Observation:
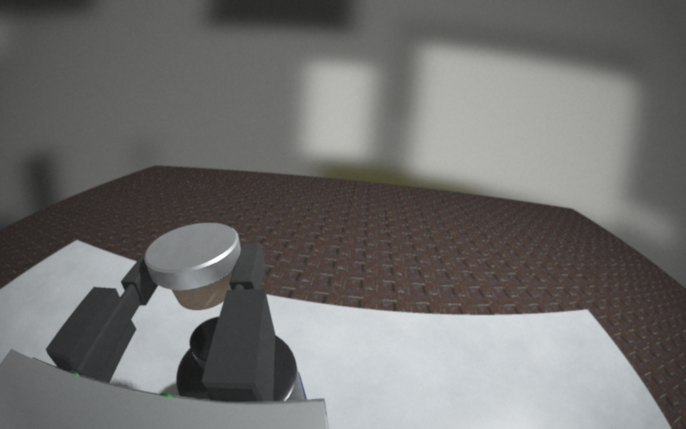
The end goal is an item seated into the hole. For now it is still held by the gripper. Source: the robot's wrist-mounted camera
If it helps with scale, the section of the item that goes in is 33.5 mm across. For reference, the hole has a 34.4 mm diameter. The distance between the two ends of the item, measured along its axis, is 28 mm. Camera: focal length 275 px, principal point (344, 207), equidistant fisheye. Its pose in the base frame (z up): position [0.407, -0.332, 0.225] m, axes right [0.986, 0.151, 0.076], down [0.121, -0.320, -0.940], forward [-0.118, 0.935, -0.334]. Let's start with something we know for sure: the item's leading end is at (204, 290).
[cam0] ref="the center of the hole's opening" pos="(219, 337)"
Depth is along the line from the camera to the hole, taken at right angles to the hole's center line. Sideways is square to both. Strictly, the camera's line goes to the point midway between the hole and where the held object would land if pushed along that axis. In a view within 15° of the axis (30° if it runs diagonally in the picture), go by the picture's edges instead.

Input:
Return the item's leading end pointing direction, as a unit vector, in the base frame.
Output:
[0.08, 0.04, -1.00]
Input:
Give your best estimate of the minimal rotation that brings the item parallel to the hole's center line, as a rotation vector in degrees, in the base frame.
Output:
[0, 0, 0]
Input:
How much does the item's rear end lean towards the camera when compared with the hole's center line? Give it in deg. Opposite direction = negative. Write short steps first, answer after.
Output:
If it were straight, the item would be seen about 56° from end-on
It's seen about 56° from end-on
Its rear end leans 56 - 56 = 0°
Answer: 0
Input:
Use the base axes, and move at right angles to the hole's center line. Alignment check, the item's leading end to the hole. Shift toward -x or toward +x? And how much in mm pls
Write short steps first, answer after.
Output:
Move to the right ≈ -1.3 mm, along [0.70, 0.71, 0.09]
Move further from the camera ≈ -2.2 mm, along [-0.71, 0.71, -0.03]
x: -1.3 × 0.7 + -2.2 × -0.71 = 0.7 mm
Answer: +x, 0.7 mm
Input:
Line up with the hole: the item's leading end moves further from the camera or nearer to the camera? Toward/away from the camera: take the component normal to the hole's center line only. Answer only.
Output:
nearer
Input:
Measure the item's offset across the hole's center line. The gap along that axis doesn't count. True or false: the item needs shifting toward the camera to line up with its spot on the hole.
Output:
True
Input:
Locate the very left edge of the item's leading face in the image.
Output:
(177, 299)
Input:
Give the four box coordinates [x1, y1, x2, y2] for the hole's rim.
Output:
[191, 317, 248, 360]
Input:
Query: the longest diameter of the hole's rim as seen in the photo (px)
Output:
58 px
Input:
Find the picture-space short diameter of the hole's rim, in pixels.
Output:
42 px
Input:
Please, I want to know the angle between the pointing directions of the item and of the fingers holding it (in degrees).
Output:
90 deg
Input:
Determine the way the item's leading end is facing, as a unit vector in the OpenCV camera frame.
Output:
[0.01, 0.93, 0.36]
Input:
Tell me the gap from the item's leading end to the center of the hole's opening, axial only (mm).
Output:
31.9 mm
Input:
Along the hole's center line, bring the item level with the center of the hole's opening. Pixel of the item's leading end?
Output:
(220, 334)
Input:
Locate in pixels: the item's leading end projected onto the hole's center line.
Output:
(202, 293)
